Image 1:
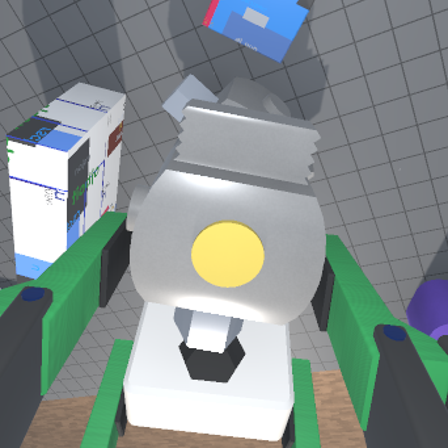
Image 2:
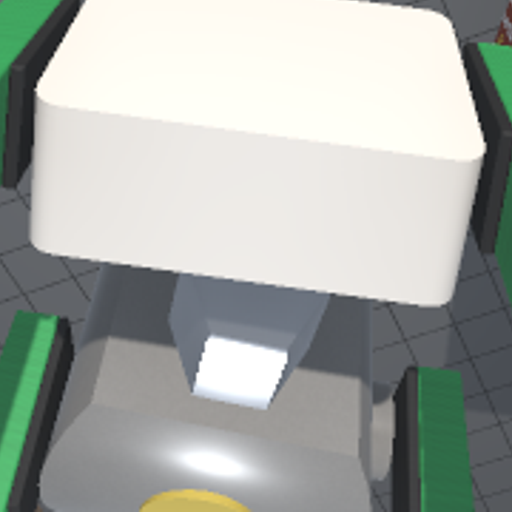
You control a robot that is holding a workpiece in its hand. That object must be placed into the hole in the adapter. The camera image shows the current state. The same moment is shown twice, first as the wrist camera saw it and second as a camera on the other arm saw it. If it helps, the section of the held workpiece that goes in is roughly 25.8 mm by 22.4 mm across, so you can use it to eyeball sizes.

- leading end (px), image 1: (206, 327)
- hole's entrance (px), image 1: (212, 350)
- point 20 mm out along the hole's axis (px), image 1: (215, 319)
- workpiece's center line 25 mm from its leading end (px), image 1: (218, 270)
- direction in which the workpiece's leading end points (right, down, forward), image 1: [-0.19, 0.95, 0.27]
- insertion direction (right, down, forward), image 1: [-0.08, 0.85, 0.52]
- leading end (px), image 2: (257, 276)
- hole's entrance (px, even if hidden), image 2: (249, 204)
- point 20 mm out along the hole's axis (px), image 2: (236, 302)
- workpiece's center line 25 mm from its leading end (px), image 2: (233, 350)
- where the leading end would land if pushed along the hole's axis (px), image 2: (267, 206)
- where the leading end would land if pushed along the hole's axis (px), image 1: (204, 348)
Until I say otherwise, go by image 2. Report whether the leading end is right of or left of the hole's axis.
right
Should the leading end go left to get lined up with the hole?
yes
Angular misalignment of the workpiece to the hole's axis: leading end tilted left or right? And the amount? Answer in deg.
6° right
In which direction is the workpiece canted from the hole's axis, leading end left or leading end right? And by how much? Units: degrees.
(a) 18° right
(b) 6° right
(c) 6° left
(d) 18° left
b
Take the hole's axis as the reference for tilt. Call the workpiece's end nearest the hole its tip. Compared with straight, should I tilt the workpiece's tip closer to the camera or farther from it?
Farther from the camera.
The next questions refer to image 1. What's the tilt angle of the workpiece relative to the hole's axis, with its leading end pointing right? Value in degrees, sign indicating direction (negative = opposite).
-5
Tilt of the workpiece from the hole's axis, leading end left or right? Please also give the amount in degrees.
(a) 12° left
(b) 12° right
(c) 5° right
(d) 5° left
d
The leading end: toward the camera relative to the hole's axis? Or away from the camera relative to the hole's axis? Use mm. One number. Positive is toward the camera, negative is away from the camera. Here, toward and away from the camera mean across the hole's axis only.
-0.2
